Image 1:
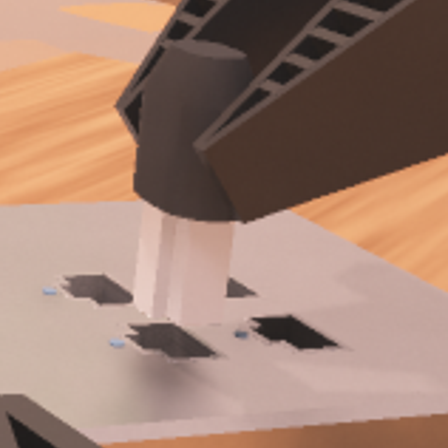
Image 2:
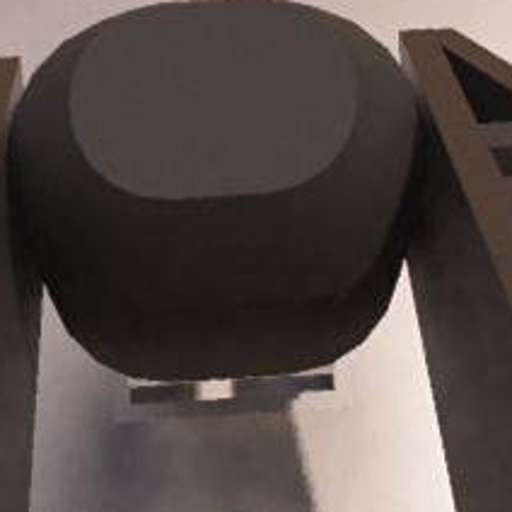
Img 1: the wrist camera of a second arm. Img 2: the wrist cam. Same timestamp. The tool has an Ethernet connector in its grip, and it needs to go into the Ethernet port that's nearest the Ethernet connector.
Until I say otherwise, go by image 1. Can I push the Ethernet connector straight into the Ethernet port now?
Yes. It's lined up and straight, so slide it straight in.
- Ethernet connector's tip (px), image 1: [177, 310]
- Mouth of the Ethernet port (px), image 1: [172, 340]
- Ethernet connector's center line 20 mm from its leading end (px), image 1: [194, 166]
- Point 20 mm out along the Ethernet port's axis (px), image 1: [189, 197]
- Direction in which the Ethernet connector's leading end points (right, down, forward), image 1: [-0.07, 0.98, 0.19]
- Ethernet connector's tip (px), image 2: [227, 319]
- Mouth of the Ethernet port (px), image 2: [228, 333]
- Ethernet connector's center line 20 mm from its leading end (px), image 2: [221, 216]
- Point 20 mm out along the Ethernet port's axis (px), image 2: [222, 237]
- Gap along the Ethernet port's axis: 4.3 mm
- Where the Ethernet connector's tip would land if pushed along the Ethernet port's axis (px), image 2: [228, 337]
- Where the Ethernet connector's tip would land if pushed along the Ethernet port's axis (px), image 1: [174, 340]
